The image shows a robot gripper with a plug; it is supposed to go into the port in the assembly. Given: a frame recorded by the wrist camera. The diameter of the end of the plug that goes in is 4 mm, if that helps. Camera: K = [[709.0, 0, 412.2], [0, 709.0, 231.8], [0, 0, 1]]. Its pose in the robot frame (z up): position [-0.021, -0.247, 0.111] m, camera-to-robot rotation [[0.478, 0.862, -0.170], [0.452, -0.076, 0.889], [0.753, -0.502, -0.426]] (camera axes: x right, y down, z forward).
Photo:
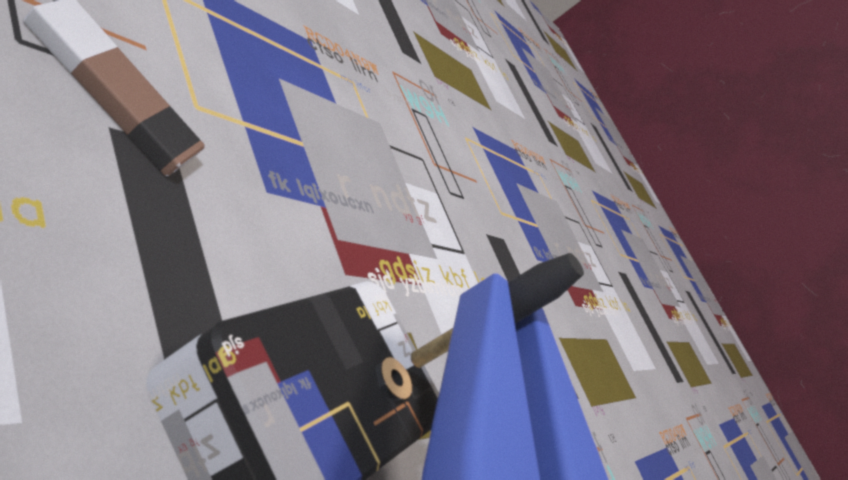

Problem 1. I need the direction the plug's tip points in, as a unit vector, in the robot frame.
[0.02, 0.04, -1.00]

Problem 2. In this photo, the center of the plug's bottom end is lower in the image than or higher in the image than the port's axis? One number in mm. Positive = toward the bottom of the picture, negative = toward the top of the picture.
-1.4

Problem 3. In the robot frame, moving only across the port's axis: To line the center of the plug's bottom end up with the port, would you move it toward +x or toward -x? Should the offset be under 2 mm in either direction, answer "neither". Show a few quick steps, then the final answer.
Move toward the bottom of the picture ≈ 1.4 mm, along [1.00, 0.01, 0.00]
Move away from the viewer ≈ -5.3 mm, along [-0.01, 1.00, 0.00]
x: 1.4 × 1.0 + -5.3 × -0.01 = 1.5 mm
So: neither

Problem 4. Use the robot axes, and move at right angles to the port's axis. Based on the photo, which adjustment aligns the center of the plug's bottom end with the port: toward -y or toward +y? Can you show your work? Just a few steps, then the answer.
Move toward the bottom of the picture ≈ 1.4 mm, along [1.00, 0.01, 0.00]
Move away from the viewer ≈ -5.3 mm, along [-0.01, 1.00, 0.00]
y: 1.4 × 0.01 + -5.3 × 1.0 = -5.3 mm
So: -y

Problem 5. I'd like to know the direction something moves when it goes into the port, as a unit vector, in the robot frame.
[0.00, 0.00, -1.00]

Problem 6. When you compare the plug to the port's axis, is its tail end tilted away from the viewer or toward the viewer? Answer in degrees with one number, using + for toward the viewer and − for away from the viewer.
+2

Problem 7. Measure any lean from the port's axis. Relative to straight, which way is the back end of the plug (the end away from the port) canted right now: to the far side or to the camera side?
Camera side

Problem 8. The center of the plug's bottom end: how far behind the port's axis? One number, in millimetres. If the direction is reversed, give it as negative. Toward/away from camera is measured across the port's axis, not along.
+5.3

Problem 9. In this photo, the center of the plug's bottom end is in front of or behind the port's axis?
Behind

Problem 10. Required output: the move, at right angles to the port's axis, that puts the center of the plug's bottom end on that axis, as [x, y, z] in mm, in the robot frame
[1.4, -5.3, 0.0]

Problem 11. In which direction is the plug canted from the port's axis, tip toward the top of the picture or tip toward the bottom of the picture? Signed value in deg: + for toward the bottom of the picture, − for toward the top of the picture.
+1
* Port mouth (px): [397, 377]
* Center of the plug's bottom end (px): [414, 360]
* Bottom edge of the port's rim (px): [401, 386]
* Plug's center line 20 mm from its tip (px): [480, 321]
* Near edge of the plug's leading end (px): [411, 362]
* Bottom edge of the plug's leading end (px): [417, 366]
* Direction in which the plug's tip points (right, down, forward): [-0.72, 0.52, 0.46]
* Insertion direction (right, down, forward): [-0.75, 0.50, 0.43]

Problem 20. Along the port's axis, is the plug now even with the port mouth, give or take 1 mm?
No
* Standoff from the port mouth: 3.1 mm
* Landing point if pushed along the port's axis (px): [404, 366]
